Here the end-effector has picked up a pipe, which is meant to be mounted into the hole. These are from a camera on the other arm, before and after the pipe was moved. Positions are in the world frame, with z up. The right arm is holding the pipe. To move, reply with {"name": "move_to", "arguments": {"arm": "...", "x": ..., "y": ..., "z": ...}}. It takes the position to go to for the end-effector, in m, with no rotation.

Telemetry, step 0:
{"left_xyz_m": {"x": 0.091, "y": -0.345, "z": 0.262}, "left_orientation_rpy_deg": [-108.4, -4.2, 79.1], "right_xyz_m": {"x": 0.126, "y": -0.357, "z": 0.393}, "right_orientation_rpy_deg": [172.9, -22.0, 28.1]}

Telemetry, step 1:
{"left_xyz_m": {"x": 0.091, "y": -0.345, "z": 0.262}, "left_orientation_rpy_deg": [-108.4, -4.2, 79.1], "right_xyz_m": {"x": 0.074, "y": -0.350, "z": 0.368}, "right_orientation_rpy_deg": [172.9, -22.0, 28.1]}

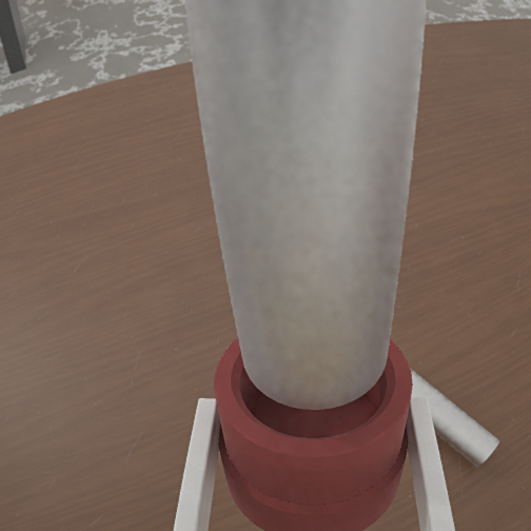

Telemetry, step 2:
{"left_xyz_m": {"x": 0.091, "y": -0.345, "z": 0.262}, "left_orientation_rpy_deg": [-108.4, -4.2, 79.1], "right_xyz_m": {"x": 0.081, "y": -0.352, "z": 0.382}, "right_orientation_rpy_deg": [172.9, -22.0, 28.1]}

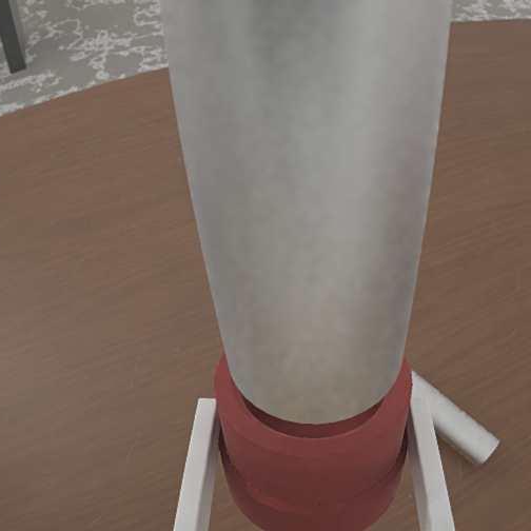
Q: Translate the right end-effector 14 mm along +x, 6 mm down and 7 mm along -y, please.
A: {"name": "move_to", "arguments": {"arm": "right", "x": 0.095, "y": -0.359, "z": 0.376}}
